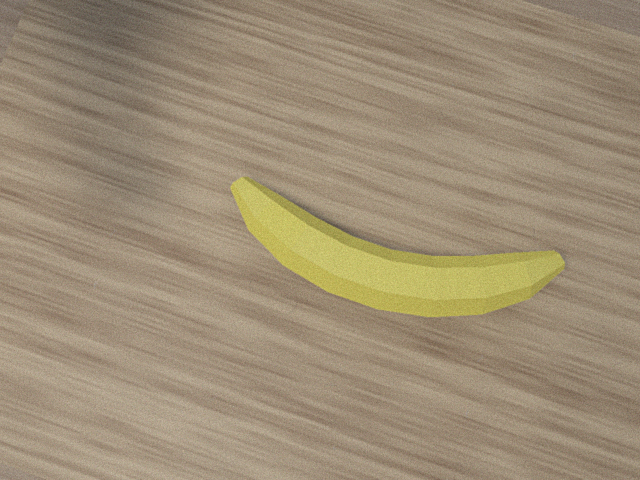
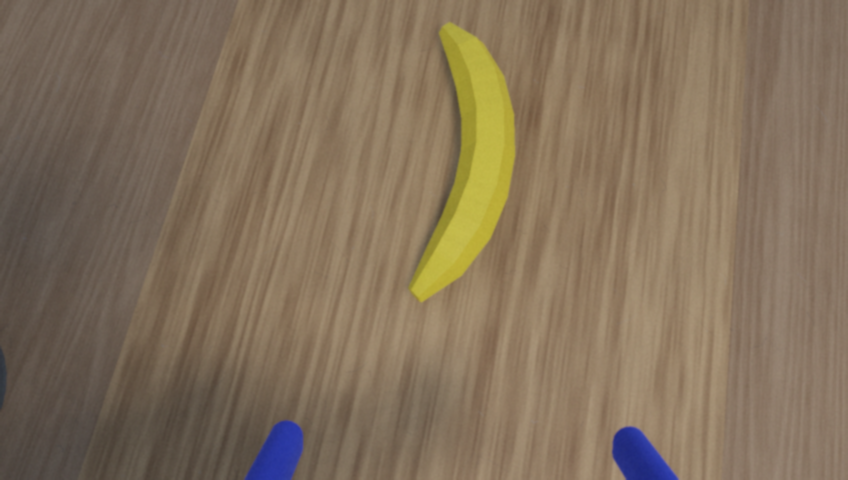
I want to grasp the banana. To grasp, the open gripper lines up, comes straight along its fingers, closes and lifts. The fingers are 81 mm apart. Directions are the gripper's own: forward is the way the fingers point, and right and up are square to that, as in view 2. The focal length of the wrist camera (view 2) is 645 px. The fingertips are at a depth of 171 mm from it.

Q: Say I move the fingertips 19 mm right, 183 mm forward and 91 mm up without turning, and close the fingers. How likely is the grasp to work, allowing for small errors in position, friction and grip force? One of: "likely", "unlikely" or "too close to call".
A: too close to call

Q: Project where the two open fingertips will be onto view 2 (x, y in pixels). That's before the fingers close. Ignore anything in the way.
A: (404, 121) and (557, 123)

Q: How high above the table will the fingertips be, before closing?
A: 13 mm
